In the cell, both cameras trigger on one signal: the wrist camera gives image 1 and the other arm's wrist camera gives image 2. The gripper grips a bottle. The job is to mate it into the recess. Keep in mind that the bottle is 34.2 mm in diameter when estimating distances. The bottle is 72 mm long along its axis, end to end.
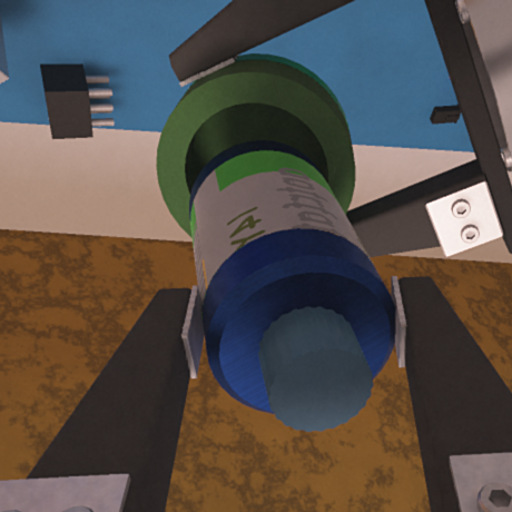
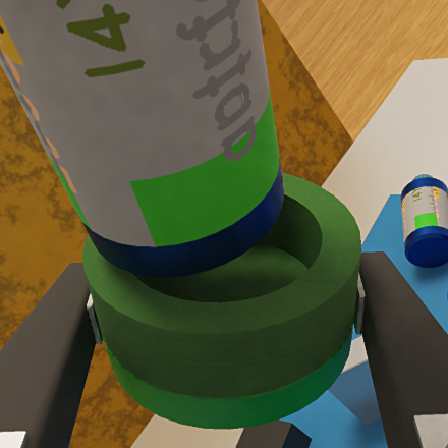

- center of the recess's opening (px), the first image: (257, 175)
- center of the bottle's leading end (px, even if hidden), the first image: (259, 205)
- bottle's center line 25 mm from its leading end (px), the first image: (275, 253)
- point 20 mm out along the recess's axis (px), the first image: (251, 206)
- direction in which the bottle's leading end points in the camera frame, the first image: [-0.24, -0.55, 0.80]
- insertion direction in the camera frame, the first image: [-0.05, -0.53, 0.85]
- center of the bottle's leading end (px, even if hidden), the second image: (188, 210)
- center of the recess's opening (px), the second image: (222, 236)
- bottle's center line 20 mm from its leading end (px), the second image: (157, 112)
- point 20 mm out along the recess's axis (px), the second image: (214, 131)
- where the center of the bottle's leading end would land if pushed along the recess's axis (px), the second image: (191, 231)
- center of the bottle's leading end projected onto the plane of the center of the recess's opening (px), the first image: (261, 198)

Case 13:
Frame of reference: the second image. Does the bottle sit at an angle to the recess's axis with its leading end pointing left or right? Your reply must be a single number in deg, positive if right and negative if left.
8

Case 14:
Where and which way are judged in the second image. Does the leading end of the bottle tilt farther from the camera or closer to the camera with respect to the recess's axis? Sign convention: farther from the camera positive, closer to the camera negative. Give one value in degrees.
9

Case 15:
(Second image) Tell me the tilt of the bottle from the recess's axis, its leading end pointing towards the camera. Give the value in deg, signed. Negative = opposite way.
-9

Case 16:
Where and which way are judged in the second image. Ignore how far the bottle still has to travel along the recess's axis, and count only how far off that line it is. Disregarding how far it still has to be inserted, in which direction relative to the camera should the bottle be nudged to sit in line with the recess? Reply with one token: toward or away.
toward

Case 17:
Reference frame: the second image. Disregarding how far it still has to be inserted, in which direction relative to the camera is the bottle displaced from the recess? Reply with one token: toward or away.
away
